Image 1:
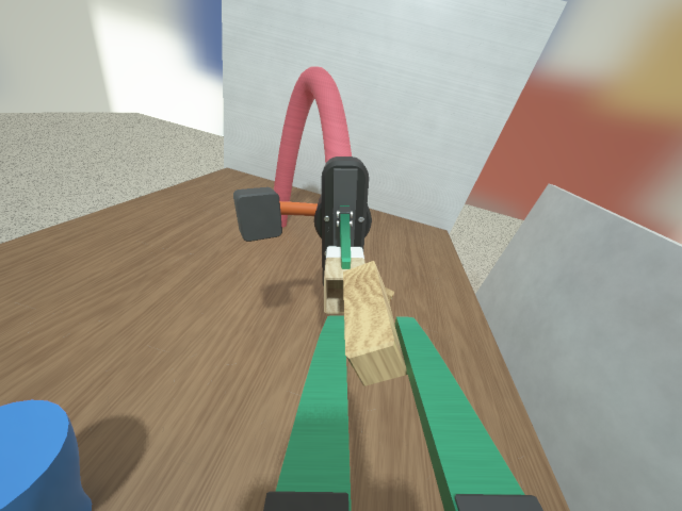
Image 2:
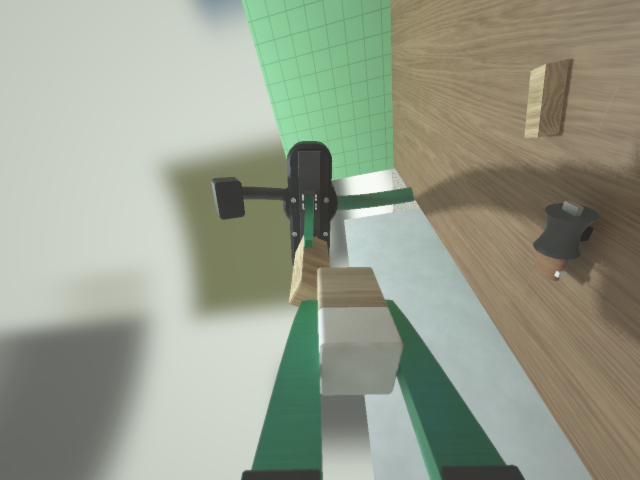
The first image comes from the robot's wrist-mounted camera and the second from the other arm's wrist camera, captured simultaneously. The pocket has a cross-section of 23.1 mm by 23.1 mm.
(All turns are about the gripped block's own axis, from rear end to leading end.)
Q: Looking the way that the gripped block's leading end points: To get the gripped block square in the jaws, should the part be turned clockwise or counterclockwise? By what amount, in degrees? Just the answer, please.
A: clockwise, 24°

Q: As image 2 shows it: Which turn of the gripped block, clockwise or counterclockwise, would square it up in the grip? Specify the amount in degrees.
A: counterclockwise, 24°
